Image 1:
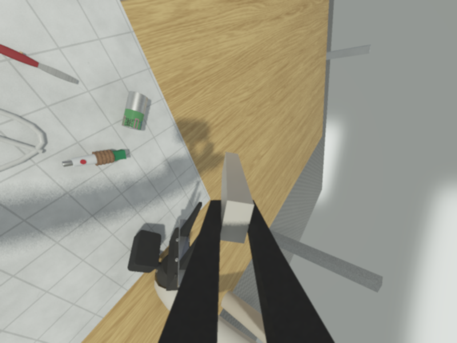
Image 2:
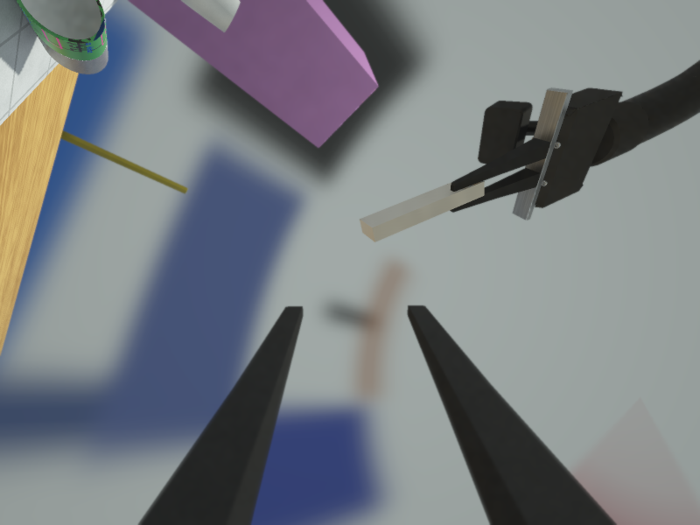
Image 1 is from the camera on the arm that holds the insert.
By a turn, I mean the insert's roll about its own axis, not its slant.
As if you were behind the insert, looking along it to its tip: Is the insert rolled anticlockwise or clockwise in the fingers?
clockwise
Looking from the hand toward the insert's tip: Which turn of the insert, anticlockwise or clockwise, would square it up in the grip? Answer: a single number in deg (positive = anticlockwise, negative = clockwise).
10
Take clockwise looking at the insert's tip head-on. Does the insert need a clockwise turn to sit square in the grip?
yes
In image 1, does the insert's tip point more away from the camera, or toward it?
away
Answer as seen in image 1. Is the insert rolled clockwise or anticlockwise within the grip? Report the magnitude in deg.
clockwise, 10°
